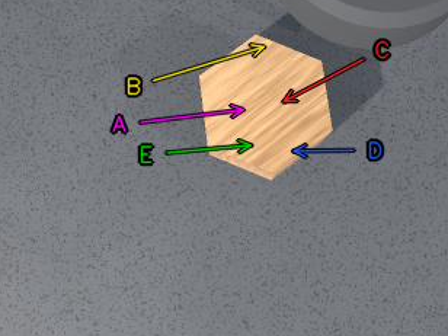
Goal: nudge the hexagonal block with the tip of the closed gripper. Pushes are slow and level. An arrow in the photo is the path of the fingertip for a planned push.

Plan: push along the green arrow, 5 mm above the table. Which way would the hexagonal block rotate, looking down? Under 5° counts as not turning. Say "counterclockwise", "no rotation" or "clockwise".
counterclockwise

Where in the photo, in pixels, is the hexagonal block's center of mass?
(263, 109)

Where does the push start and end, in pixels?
From (167, 152) to (250, 145)
